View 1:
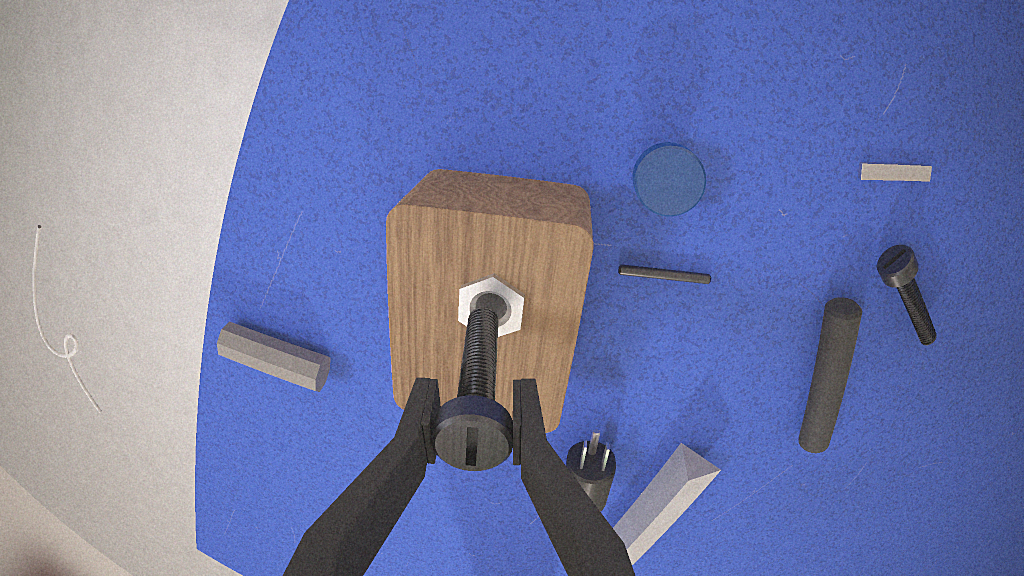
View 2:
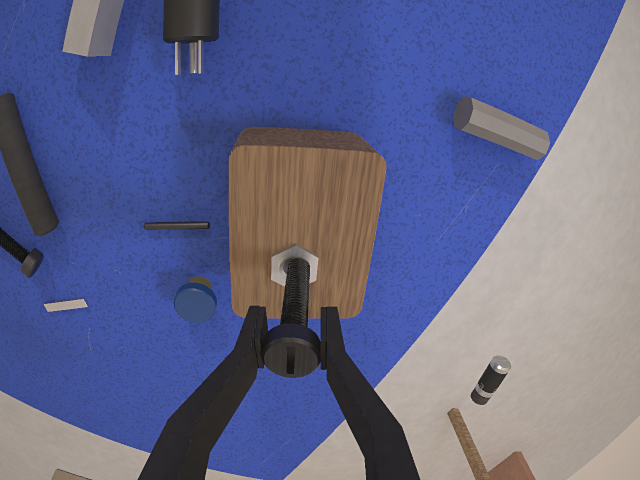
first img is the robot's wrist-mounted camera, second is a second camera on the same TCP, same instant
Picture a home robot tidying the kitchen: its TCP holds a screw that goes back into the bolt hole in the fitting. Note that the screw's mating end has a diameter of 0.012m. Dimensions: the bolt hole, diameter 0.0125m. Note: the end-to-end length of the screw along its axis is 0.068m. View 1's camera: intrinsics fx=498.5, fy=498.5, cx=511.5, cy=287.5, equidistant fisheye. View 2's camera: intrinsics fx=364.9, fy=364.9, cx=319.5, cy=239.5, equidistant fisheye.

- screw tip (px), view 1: [483, 319]
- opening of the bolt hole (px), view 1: [490, 309]
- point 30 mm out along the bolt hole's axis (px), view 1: [476, 355]
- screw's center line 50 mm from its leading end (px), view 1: [475, 405]
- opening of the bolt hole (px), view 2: [294, 269]
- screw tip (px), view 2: [299, 266]
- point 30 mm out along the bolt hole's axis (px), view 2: [298, 302]
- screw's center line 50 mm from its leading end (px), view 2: [293, 330]
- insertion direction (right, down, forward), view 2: [-0.12, -0.46, 0.88]
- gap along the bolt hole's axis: 2.7 mm
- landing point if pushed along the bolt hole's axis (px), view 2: [298, 264]
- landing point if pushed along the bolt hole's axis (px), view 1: [484, 315]
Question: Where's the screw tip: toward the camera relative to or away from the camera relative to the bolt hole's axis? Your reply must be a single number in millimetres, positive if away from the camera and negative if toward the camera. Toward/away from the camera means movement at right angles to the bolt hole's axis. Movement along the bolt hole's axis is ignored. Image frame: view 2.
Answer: -2.8
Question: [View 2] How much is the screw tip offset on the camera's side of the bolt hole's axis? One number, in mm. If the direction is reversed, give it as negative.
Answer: 2.8
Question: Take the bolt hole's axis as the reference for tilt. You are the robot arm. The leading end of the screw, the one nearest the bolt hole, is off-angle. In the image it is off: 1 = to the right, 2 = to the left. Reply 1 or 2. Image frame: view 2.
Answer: 1
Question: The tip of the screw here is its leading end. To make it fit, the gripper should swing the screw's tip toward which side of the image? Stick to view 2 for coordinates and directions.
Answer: Left
